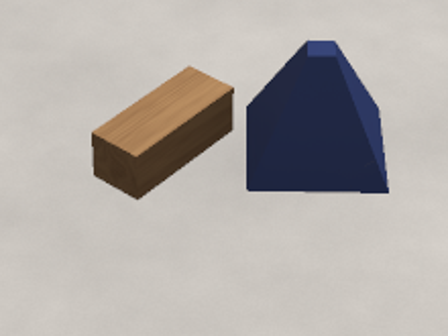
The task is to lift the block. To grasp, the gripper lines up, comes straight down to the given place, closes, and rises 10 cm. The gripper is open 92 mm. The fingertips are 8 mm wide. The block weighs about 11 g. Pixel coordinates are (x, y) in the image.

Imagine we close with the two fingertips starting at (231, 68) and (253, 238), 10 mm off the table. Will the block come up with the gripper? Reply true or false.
false
